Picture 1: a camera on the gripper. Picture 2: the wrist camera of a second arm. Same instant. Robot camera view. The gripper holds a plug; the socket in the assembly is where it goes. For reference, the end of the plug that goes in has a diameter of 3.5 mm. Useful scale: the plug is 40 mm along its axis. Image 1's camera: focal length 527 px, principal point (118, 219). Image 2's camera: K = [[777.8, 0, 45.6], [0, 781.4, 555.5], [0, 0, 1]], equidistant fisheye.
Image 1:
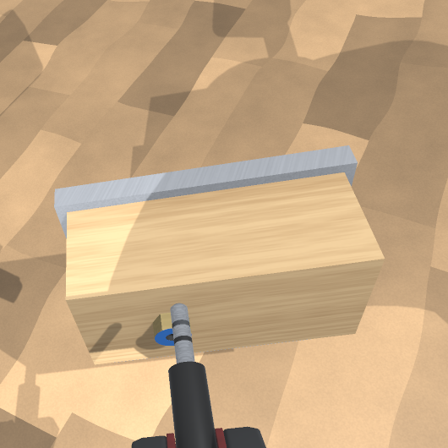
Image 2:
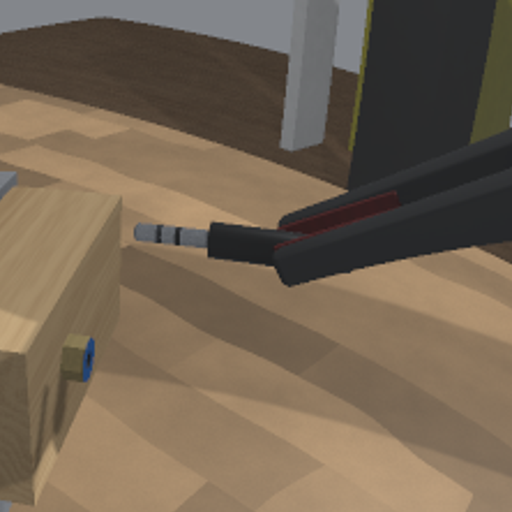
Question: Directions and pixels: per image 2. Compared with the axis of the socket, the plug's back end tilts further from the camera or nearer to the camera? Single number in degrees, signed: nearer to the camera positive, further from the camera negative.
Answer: 1.8
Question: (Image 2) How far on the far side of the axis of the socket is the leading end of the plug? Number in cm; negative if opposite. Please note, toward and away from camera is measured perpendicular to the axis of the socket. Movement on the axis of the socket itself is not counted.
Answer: -1.3
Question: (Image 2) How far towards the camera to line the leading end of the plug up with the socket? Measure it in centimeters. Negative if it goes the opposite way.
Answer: -1.3
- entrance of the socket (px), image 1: (173, 337)
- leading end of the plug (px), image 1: (178, 306)
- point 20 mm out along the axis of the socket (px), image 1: (183, 414)
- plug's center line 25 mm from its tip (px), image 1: (194, 429)
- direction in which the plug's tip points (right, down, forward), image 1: [-0.03, -0.74, 0.67]
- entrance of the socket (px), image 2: (88, 359)
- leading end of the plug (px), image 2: (135, 231)
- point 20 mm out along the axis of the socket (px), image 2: (183, 375)
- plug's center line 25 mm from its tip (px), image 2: (269, 247)
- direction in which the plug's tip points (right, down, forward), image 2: [-0.95, -0.18, 0.26]
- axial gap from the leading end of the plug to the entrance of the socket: 0.8 cm
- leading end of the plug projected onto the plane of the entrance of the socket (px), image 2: (91, 226)
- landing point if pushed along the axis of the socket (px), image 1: (173, 272)
